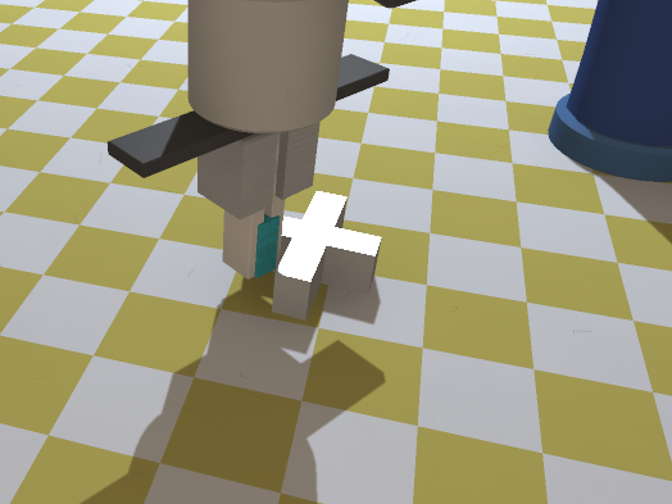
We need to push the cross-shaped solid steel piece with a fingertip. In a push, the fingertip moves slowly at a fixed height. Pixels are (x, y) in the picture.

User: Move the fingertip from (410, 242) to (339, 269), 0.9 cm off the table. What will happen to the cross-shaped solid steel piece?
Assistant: It slides, and turns clockwise by about 35° (seen from above).
